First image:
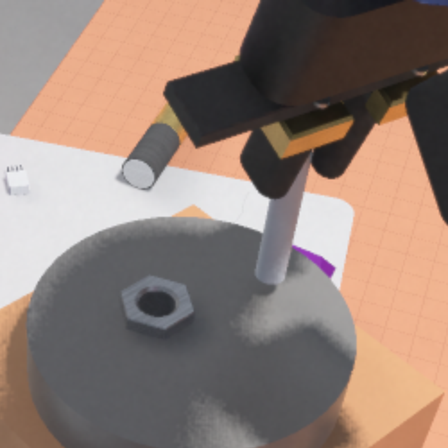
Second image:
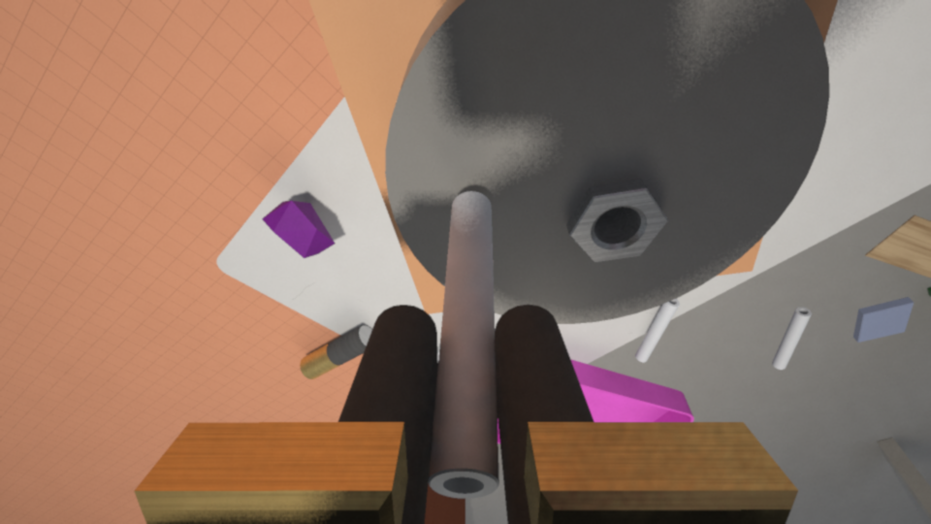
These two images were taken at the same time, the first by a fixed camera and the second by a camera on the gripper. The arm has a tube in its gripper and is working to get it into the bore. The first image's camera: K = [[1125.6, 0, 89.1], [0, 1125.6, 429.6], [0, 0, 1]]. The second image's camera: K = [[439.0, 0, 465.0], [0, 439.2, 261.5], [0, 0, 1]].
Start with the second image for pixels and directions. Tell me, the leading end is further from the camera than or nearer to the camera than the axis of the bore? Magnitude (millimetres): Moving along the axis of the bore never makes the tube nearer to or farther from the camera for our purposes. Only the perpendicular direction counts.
nearer, 19.9 mm
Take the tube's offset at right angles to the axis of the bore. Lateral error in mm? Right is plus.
-36.4 mm
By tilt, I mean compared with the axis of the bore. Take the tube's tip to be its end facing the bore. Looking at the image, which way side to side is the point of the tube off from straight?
Right
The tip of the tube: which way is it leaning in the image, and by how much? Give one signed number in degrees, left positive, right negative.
-2°
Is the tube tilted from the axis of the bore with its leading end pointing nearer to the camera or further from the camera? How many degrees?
nearer, 1 degree
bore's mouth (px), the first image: (157, 301)
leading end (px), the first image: (270, 274)
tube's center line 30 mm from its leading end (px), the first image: (285, 204)
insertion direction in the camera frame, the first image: [-0.03, 0.64, 0.77]
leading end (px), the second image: (471, 208)
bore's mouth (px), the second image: (618, 228)
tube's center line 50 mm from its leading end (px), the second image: (466, 371)
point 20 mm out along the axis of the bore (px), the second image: (640, 278)
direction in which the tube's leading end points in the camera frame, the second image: [0.03, -0.67, 0.74]
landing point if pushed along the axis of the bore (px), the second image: (471, 204)
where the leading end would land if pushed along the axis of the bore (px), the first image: (269, 277)
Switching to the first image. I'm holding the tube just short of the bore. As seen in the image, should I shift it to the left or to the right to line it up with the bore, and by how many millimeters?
To the left, 36.6 mm
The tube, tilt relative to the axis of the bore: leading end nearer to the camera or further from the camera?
nearer
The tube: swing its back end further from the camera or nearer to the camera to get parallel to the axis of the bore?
nearer
